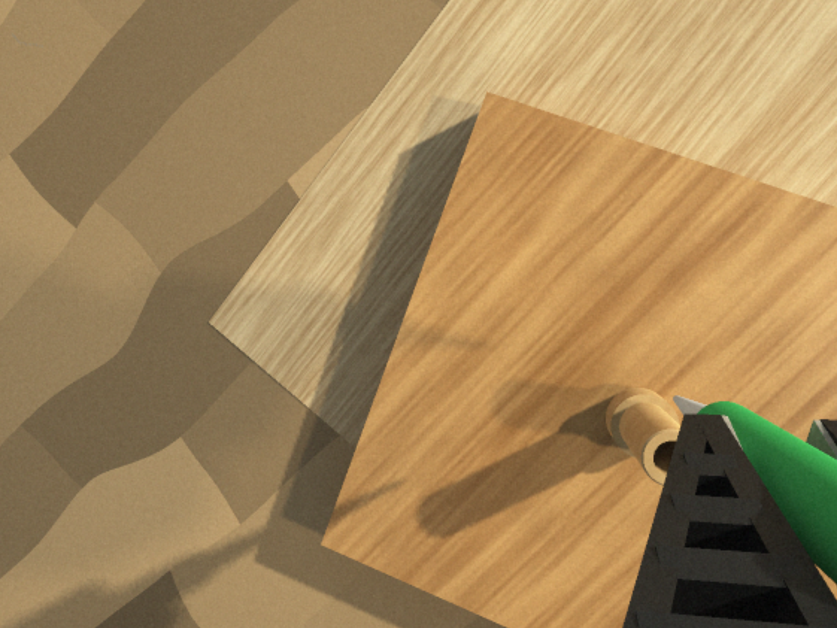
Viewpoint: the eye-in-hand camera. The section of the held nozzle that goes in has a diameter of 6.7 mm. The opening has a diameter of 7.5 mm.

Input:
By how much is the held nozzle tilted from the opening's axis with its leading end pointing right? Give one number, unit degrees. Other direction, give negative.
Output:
-1.4
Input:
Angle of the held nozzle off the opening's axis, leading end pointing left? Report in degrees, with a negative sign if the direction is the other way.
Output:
1.4
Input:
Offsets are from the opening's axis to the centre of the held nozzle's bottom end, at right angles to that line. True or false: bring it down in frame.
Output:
True
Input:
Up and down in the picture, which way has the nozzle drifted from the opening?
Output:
Up
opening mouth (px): [672, 458]
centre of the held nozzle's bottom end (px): [676, 398]
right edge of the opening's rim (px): [691, 459]
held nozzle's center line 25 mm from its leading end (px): [724, 434]
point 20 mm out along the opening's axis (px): [703, 495]
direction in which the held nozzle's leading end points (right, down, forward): [0.13, -0.05, 0.99]
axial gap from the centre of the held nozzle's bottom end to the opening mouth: 6 mm
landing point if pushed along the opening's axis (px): [668, 392]
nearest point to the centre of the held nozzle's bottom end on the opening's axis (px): [679, 467]
